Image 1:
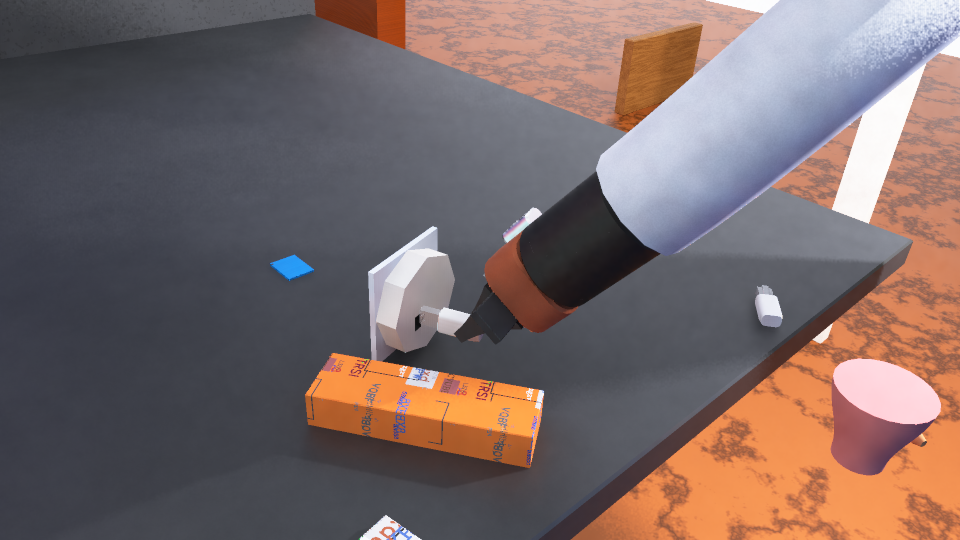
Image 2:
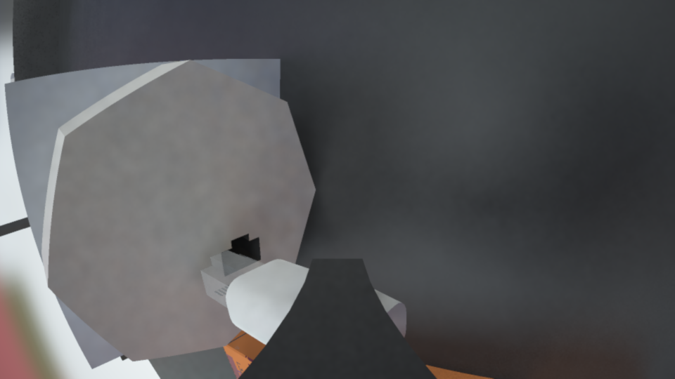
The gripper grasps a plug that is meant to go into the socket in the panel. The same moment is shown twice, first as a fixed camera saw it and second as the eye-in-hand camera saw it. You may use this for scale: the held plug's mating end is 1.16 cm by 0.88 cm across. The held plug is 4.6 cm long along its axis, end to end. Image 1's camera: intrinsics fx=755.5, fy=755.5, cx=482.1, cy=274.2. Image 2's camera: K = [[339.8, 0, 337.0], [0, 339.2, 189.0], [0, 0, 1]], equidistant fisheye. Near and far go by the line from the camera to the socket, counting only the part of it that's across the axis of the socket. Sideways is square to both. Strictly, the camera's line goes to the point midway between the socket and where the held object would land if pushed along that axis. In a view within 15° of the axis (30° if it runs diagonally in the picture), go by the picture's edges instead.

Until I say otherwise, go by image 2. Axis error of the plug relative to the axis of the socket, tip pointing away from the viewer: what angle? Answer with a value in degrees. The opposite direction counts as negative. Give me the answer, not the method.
+7
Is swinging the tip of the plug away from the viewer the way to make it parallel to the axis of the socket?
no
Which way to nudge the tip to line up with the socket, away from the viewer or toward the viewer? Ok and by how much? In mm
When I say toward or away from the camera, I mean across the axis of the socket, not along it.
away, 4.9 mm
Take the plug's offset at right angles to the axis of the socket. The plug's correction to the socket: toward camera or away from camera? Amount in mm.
Away from camera, 4.9 mm.
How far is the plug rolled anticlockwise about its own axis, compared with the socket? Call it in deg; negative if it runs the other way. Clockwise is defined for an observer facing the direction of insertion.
-1
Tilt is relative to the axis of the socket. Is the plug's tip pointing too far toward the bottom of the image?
Yes
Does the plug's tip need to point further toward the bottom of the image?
No
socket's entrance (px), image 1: (418, 322)
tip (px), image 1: (421, 314)
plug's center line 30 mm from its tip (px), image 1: (460, 325)
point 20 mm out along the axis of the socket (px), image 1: (441, 331)
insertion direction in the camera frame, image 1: [-0.86, -0.30, 0.40]
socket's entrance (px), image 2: (242, 256)
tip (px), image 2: (222, 273)
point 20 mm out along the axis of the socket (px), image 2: (294, 289)
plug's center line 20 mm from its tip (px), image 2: (274, 299)
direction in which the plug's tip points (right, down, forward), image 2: [-0.77, -0.08, 0.63]
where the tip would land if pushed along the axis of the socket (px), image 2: (216, 268)
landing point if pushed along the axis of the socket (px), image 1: (417, 313)
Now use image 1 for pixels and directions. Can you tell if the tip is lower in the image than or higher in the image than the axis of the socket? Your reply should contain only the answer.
higher
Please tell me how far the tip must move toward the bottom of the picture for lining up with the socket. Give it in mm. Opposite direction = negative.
+6.0
